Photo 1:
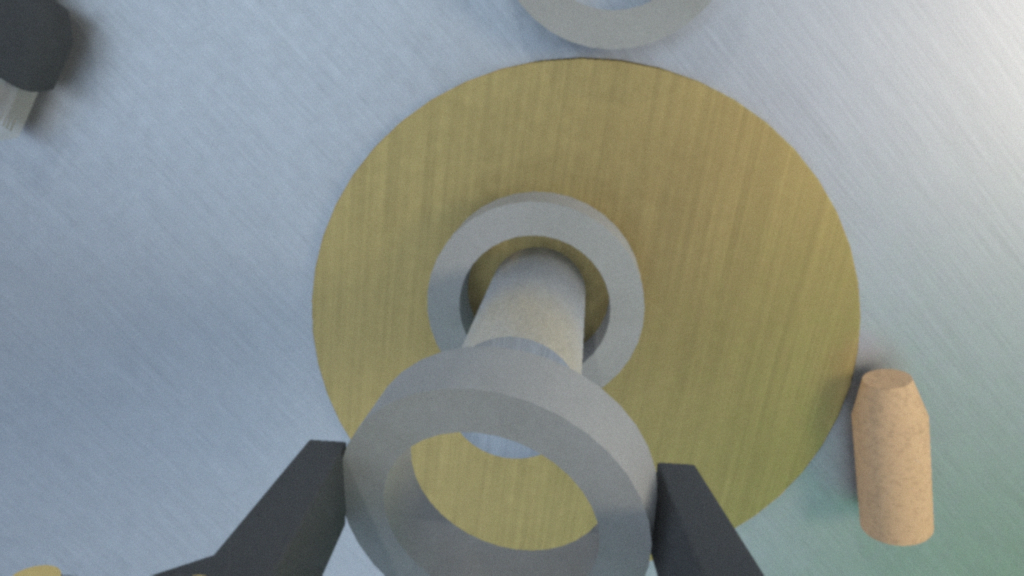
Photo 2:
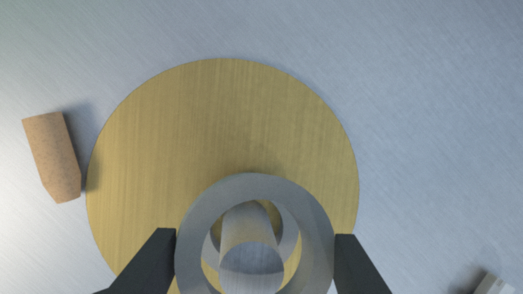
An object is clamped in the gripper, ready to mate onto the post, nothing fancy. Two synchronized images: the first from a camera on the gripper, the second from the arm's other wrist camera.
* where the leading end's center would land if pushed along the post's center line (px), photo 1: (510, 456)
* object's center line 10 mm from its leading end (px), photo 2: (258, 256)
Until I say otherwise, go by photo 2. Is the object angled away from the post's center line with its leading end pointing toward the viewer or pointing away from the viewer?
away
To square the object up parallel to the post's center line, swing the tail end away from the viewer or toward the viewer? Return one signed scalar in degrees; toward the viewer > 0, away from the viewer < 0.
-8
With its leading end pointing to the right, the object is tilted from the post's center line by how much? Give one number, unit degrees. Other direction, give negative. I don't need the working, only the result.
-9
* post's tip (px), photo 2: (251, 273)
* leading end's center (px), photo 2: (251, 248)
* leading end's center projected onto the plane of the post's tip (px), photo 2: (251, 242)
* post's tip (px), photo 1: (512, 399)
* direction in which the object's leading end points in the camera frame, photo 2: [-0.21, 0.03, 0.98]
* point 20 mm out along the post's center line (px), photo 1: (496, 467)
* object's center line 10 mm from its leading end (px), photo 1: (490, 517)
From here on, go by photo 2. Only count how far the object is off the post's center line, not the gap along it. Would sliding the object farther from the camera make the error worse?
No
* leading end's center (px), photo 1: (507, 473)
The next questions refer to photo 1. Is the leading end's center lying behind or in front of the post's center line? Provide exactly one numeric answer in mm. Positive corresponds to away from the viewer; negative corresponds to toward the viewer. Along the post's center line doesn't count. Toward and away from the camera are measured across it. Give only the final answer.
10.3
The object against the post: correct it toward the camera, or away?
toward the camera
